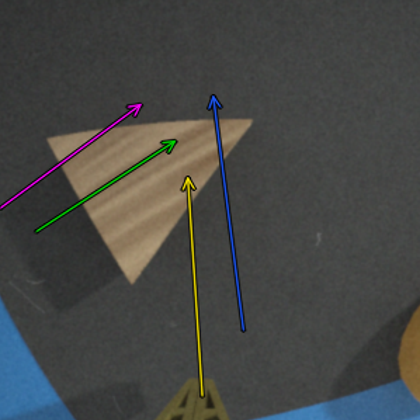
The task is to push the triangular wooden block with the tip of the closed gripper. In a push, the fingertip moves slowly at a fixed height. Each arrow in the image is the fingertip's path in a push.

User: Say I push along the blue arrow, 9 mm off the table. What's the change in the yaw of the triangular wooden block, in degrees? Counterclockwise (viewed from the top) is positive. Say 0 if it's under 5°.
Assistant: 35
